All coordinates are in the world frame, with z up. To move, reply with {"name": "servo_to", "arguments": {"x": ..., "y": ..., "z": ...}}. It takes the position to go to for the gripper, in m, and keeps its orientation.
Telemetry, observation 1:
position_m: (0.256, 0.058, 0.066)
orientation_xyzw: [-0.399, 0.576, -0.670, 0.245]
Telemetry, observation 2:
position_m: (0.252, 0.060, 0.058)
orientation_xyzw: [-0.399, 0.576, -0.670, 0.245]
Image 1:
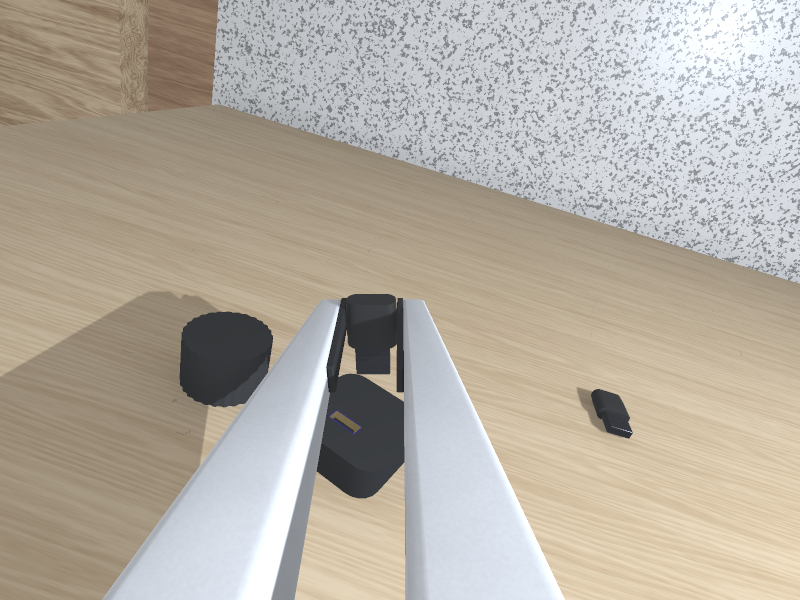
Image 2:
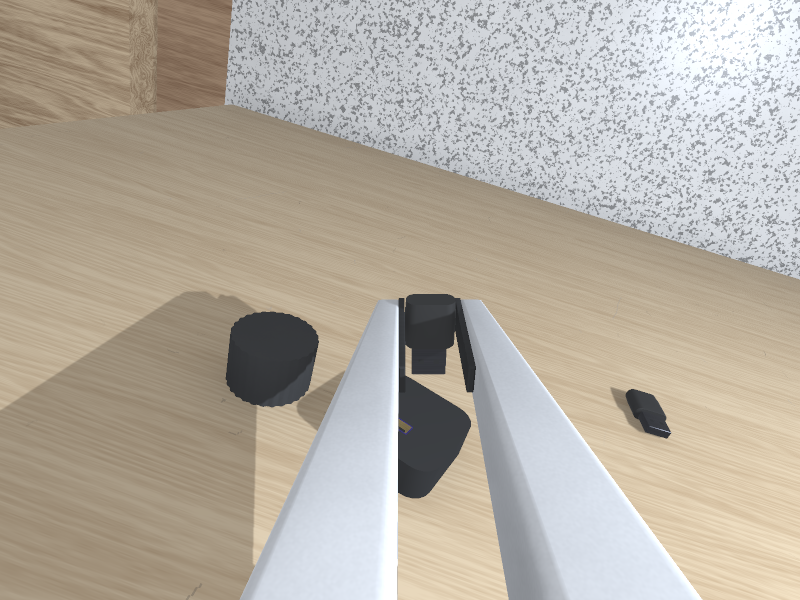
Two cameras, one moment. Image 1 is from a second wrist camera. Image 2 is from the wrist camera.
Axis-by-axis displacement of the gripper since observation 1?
(-0.004, 0.002, -0.008)

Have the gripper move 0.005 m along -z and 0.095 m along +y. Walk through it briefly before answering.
Now at (0.252, 0.060, 0.058)
Move by (0.000, 0.095, -0.005)
x: 0.252 + 0.000 = 0.252
y: 0.060 + 0.095 = 0.155
z: 0.058 - 0.005 = 0.053
Answer: {"name": "servo_to", "arguments": {"x": 0.252, "y": 0.155, "z": 0.053}}

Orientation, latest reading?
[-0.399, 0.576, -0.670, 0.245]
